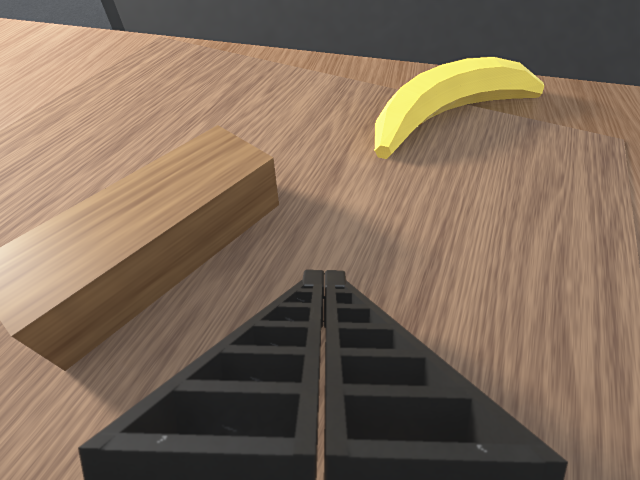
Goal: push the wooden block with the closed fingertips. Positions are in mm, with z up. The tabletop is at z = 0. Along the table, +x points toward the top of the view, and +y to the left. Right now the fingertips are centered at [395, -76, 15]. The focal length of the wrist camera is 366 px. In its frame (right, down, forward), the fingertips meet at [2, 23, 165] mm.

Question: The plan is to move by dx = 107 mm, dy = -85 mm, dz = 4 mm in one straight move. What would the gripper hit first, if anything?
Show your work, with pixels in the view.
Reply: Path of the gripper's tip: [324, 289] to [458, 139]
Height above the table: 15 mm to 19 mm
Nothing is in the way.
Answer: Nothing

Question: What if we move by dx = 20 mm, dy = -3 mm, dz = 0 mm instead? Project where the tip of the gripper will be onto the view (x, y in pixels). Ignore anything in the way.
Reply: [329, 253]

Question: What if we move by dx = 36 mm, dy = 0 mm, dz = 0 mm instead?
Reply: [323, 228]
